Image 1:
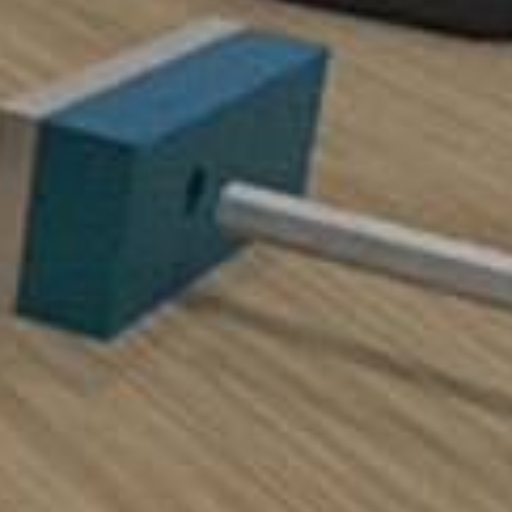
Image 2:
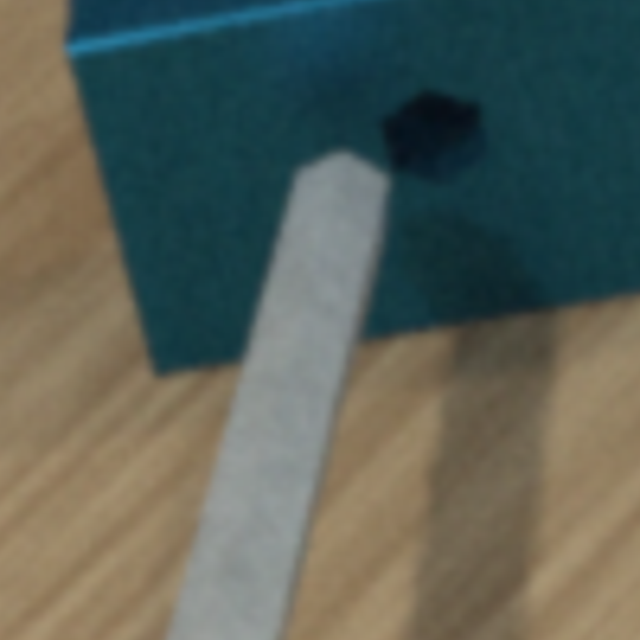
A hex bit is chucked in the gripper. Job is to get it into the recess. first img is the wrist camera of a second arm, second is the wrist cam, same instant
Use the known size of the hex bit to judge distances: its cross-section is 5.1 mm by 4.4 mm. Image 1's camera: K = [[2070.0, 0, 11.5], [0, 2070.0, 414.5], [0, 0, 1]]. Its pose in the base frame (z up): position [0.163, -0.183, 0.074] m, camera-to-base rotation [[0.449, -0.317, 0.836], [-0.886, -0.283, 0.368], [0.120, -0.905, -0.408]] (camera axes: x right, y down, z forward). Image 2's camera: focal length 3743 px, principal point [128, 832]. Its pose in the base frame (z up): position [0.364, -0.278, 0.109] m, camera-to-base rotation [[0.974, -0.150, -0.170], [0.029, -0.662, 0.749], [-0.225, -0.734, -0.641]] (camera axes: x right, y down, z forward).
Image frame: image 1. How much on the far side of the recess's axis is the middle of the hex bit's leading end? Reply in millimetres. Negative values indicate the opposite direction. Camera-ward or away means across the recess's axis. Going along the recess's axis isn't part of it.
-4.5
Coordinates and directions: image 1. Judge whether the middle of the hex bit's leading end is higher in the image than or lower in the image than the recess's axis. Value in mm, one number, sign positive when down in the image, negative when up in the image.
0.6
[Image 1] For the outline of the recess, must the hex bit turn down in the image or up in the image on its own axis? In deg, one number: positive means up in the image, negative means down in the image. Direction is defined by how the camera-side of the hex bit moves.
-12
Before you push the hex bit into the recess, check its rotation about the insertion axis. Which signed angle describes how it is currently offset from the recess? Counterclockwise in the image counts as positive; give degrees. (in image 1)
-12°
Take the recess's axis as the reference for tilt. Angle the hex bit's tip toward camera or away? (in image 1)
toward
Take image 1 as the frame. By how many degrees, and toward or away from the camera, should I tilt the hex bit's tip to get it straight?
8 degrees, toward the camera.
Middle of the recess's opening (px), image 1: [194, 192]
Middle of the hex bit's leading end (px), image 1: [225, 206]
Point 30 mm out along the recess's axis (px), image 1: [481, 269]
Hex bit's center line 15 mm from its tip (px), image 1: [363, 244]
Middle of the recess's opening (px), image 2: [434, 138]
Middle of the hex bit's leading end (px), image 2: [343, 193]
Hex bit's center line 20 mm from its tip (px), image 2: [283, 426]
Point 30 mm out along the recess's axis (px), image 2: [451, 499]
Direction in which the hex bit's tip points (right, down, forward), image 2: [0.18, -0.64, 0.74]
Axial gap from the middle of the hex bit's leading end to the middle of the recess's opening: 5.1 mm
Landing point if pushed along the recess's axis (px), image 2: [343, 139]
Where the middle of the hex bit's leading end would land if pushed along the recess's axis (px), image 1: [178, 194]
